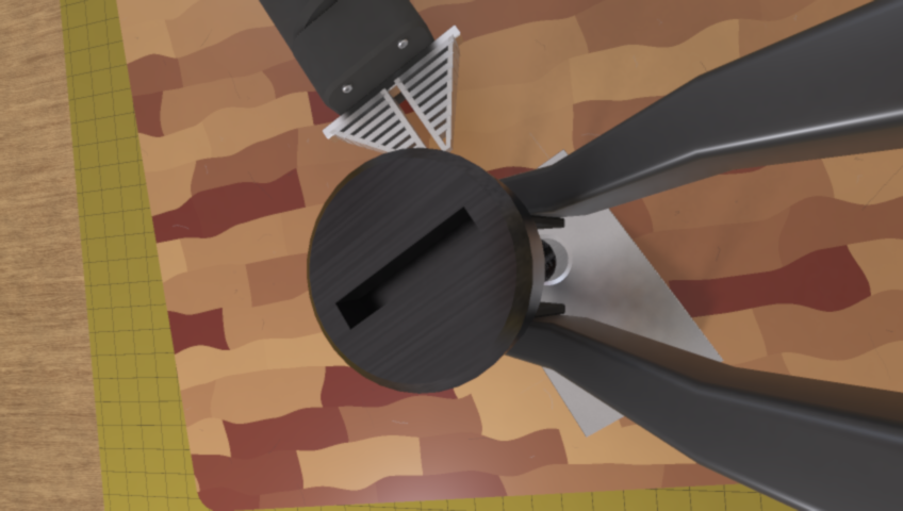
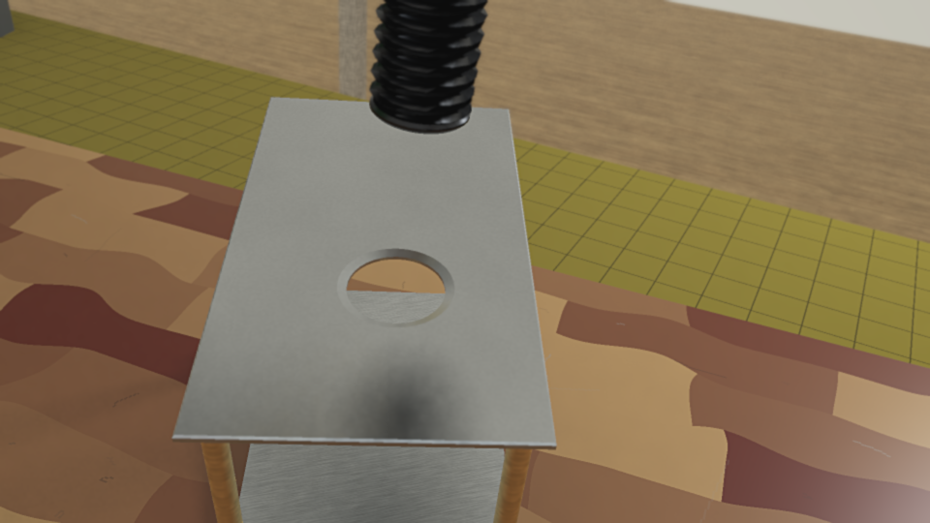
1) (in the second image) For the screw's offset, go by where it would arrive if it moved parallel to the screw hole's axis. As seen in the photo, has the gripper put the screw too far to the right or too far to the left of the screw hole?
It has put it too far to the right.
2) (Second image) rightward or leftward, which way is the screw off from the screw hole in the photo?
rightward
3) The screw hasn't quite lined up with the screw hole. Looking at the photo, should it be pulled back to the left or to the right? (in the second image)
It should be pulled back to the left.
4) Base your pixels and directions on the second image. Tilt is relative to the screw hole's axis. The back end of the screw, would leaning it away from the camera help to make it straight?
No
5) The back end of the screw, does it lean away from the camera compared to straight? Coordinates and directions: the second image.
Yes
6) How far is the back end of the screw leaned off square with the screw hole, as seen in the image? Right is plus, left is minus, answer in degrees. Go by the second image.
4°
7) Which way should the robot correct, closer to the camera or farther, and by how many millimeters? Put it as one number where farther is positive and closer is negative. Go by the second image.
-4 mm
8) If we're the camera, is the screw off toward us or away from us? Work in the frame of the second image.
away from us
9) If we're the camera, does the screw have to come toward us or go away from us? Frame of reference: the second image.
toward us
